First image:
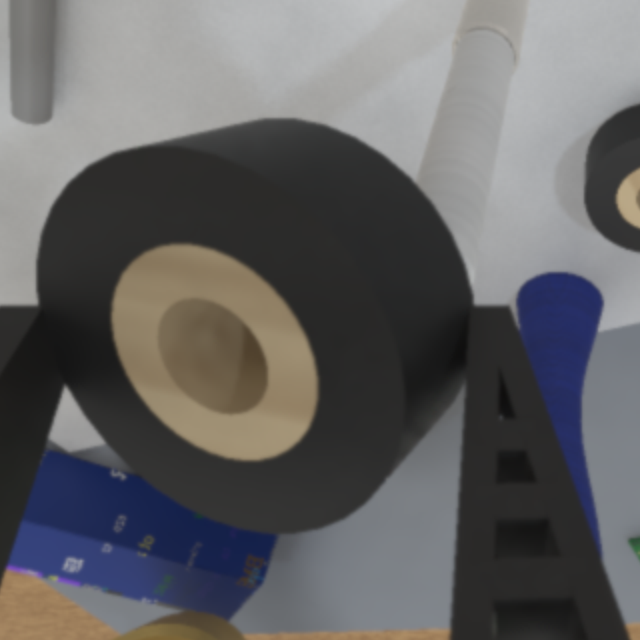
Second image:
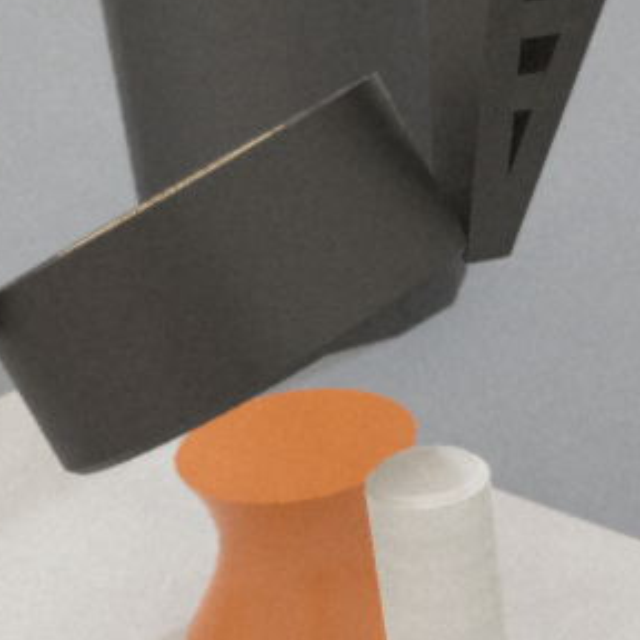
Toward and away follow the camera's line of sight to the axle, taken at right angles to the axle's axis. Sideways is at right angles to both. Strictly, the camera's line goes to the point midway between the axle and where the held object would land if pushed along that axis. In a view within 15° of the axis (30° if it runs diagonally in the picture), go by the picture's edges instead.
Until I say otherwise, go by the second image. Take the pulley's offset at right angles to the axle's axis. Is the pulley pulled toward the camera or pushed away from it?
pushed

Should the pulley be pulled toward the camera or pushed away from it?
pulled

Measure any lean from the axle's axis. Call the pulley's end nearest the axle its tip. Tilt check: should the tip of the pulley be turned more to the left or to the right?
left

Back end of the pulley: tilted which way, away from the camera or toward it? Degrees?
Away from the camera, 17.5°

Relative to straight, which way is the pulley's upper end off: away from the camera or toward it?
Its upper end is off away from the camera.

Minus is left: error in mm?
-10.5 mm

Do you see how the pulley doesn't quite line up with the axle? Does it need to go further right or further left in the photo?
It needs to go further right.

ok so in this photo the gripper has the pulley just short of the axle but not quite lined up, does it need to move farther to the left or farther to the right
farther to the right
